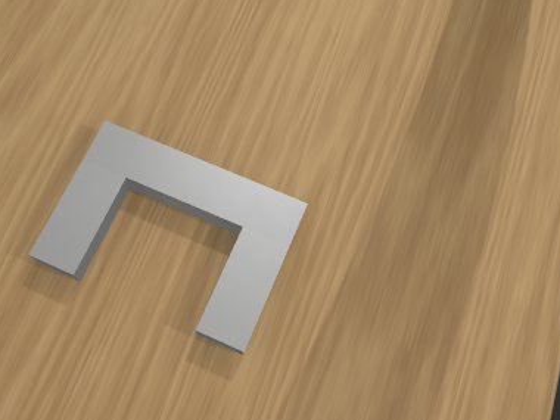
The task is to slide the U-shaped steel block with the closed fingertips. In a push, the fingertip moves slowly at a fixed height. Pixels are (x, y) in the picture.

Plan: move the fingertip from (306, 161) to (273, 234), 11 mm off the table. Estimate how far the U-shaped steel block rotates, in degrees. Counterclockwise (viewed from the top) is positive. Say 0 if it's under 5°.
-19
